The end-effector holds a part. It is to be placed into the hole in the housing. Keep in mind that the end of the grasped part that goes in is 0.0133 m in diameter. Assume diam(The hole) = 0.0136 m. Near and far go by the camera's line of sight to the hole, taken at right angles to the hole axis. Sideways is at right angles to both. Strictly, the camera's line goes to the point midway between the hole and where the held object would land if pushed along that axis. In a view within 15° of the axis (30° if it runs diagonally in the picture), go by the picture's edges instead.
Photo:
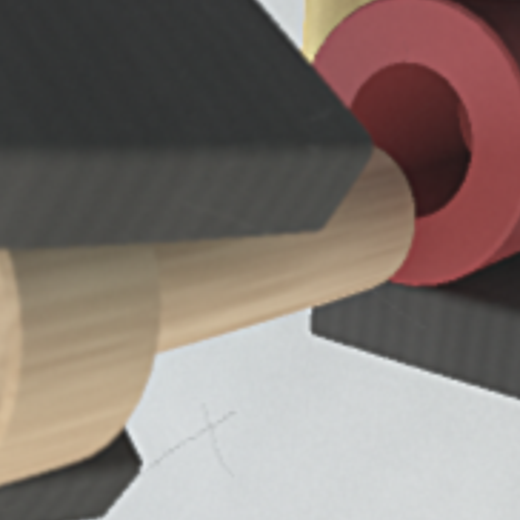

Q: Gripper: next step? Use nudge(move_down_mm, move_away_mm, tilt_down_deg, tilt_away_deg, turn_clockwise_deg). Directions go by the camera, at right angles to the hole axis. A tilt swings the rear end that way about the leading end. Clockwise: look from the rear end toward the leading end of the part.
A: nudge(-5.1, -6.4, 2, 3, 0)
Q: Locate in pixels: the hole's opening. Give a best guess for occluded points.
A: (406, 140)
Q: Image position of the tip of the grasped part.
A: (359, 213)
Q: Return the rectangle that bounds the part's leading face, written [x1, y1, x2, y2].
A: [312, 154, 408, 272]
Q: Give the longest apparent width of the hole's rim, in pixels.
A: 157
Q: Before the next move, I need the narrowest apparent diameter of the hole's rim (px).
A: 127
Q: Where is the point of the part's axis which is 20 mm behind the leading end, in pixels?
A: (223, 246)
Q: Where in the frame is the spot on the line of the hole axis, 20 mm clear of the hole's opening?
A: (267, 174)
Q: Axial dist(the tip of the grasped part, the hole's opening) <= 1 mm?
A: Yes
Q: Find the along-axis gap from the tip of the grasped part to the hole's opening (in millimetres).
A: 0.6
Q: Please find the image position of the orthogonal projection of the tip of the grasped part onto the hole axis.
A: (403, 141)
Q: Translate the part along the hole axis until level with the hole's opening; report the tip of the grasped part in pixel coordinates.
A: (363, 212)
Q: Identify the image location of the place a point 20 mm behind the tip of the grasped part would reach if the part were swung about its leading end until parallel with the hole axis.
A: (216, 255)
